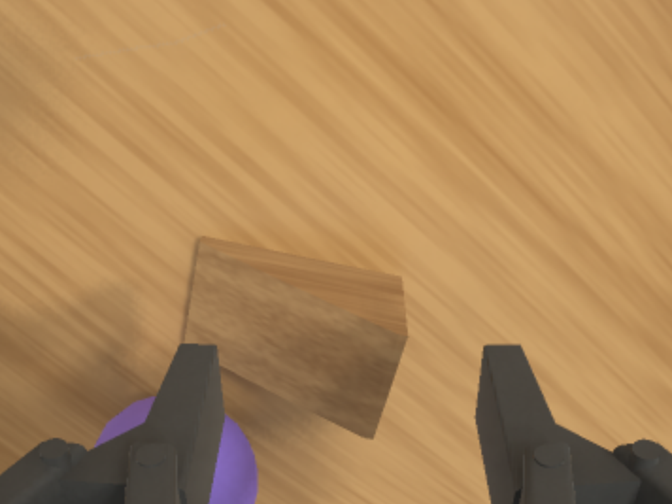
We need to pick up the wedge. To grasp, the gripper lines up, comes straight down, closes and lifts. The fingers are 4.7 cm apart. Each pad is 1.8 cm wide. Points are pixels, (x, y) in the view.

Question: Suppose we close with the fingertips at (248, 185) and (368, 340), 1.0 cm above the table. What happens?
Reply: A finger hits the wedge on the way in.
